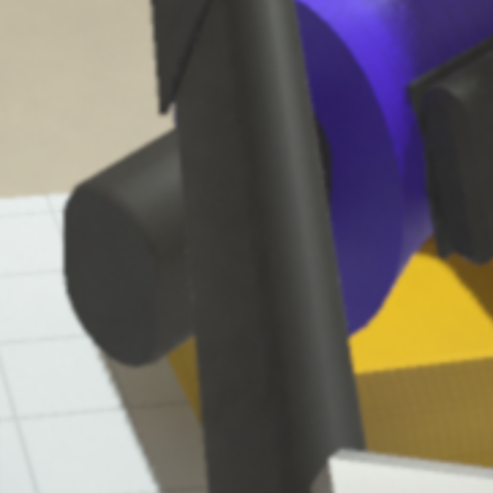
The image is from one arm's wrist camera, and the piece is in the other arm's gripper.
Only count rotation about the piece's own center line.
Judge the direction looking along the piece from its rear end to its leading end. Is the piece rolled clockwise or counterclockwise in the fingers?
counterclockwise
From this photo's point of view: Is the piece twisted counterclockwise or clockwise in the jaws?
clockwise
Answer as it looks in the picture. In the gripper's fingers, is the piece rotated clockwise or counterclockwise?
clockwise
